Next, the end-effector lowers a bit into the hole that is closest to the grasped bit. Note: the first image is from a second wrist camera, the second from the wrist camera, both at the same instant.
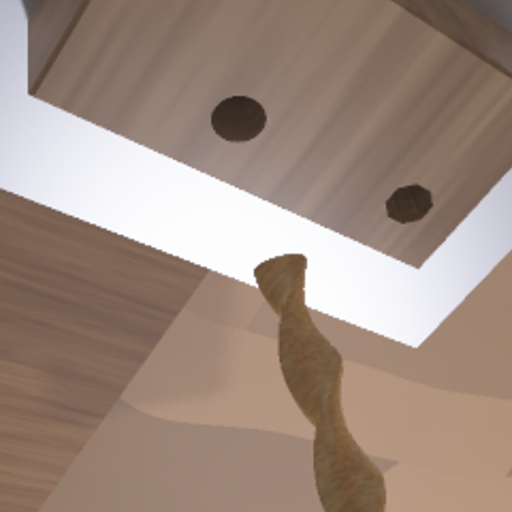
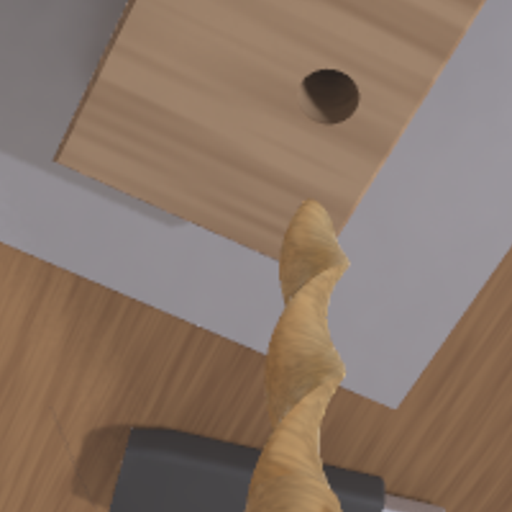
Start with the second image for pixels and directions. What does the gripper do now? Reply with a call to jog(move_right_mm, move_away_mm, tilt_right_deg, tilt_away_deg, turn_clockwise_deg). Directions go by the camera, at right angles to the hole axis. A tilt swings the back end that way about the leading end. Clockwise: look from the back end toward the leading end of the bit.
jog(0.0, 0.9, 0, 3, 0)
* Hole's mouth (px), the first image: (238, 119)
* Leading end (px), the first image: (279, 264)
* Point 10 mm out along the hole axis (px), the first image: (249, 165)
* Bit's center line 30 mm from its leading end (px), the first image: (346, 472)
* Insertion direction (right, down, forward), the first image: [-0.27, -0.73, 0.63]
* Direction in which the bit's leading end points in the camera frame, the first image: [-0.32, -0.72, 0.61]
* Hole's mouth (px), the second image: (328, 97)
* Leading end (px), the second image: (317, 227)
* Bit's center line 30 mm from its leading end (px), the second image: (299, 436)
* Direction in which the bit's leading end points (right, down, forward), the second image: [0.00, -0.40, 0.91]
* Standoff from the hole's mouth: 29 mm
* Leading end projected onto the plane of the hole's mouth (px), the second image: (328, 89)
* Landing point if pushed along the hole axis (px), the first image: (245, 120)
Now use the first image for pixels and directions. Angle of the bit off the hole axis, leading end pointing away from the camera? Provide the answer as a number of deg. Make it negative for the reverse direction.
-1
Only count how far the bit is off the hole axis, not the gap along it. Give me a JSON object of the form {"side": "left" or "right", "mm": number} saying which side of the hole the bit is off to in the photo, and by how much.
{"side": "right", "mm": 1}
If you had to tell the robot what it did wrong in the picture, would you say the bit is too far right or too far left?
I'd say it's too far right.
